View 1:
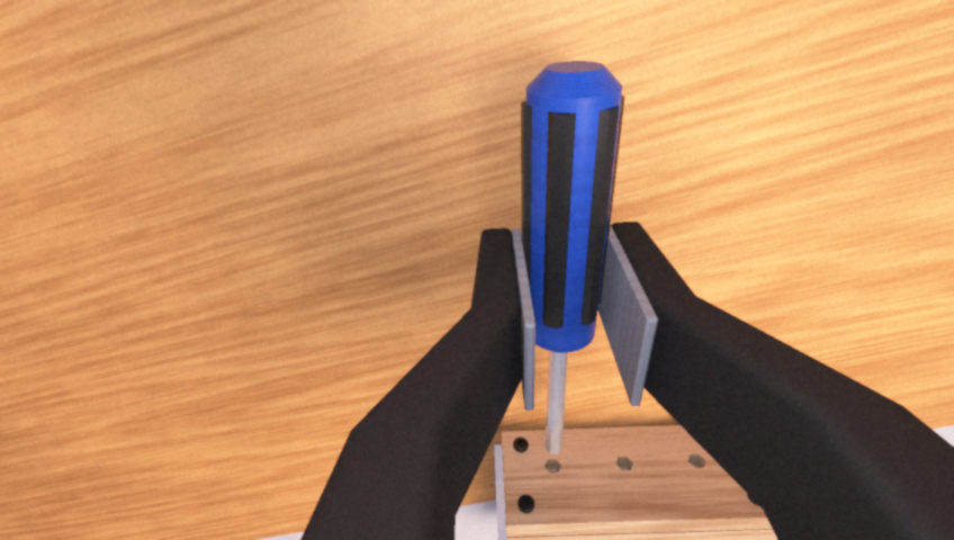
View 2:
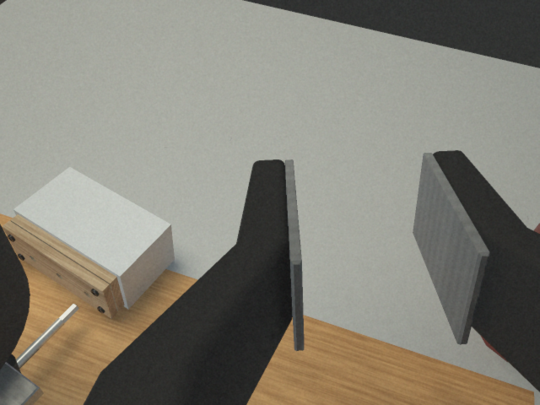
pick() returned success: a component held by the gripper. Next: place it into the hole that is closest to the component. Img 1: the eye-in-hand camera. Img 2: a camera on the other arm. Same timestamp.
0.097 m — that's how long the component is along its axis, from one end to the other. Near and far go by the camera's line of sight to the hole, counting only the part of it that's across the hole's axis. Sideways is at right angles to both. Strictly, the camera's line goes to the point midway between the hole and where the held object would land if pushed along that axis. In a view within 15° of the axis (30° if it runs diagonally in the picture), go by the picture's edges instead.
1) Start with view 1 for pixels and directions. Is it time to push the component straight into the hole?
Yes. It's lined up and straight, so push it straight in.
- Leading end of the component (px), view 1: (553, 448)
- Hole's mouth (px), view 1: (552, 465)
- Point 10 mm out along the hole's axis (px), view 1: (554, 443)
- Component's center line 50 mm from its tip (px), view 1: (561, 302)
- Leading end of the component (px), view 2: (76, 306)
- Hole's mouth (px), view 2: (87, 294)
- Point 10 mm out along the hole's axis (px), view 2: (73, 308)
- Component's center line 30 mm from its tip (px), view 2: (29, 352)
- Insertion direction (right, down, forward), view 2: [0.51, -0.62, 0.60]
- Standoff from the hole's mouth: 8 mm
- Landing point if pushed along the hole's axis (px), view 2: (87, 294)
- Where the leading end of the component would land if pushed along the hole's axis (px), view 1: (552, 465)
